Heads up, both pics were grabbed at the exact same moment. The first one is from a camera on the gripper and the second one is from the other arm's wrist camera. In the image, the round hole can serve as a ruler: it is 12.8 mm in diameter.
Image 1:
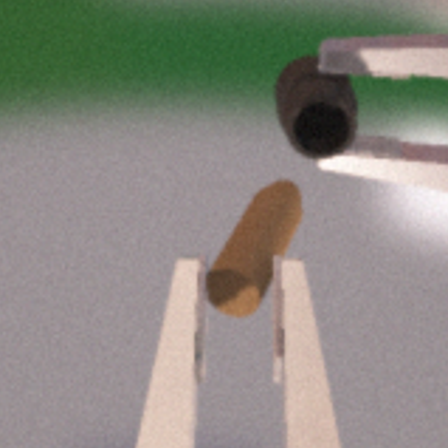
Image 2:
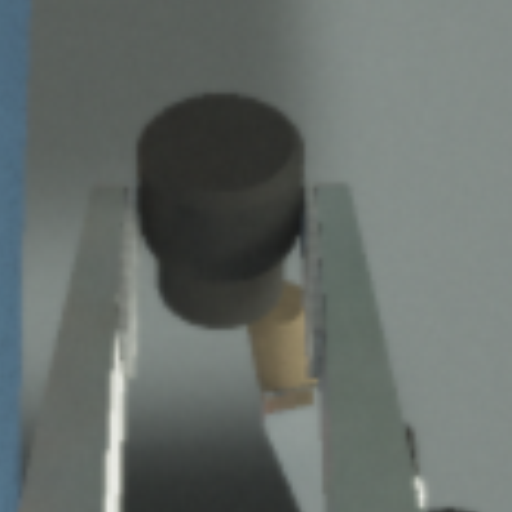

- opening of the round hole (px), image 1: (321, 128)
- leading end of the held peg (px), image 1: (286, 192)
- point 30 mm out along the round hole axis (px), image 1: (336, 193)
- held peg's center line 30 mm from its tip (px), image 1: (238, 279)
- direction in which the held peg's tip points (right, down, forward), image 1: [0.36, -0.58, 0.73]
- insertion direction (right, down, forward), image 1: [0.03, -0.55, 0.84]
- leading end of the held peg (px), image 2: (281, 302)
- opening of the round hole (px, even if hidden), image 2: (220, 281)
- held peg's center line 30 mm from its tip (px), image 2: (287, 366)
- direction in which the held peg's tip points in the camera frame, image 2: [-0.08, -0.44, -0.90]
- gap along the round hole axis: 14.3 mm
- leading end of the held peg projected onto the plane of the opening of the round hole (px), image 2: (285, 232)
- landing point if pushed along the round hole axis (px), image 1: (282, 162)
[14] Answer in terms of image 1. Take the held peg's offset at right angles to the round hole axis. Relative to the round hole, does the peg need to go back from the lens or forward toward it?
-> Forward toward the lens, 6.8 mm.
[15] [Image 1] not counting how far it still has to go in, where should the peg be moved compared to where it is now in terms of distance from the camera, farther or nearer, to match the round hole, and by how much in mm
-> nearer, 6.8 mm
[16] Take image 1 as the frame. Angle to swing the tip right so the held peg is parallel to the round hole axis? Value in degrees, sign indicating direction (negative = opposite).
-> -20
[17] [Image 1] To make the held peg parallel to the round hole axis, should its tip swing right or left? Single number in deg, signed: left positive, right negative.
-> +20
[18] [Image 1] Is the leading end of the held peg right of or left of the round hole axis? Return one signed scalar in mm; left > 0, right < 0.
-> +9.9
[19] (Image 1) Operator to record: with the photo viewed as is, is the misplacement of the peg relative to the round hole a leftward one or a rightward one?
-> Leftward
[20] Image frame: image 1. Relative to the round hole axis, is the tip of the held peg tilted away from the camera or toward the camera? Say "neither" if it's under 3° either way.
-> neither
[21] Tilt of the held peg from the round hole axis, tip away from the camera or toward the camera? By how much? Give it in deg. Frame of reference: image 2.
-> toward, 19°
